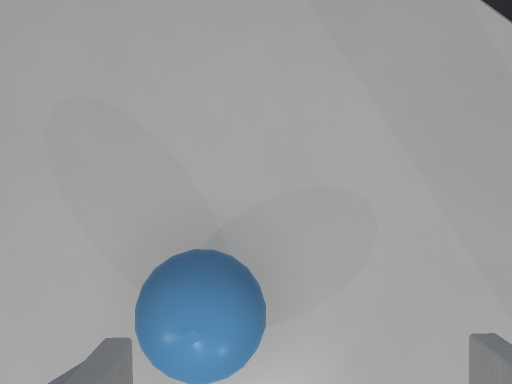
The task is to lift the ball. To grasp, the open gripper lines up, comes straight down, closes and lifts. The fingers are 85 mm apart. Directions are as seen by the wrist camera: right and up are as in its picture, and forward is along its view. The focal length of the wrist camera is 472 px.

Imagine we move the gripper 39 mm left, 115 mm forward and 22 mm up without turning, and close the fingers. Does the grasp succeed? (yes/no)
no

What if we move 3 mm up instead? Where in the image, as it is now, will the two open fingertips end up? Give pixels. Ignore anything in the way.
[133, 357] and [468, 353]

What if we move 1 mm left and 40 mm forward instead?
[159, 326] and [411, 323]

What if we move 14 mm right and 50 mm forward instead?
[207, 317] and [443, 314]

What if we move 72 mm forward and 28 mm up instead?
[179, 235] and [388, 232]

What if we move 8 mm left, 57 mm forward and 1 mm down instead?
[151, 316] and [378, 314]
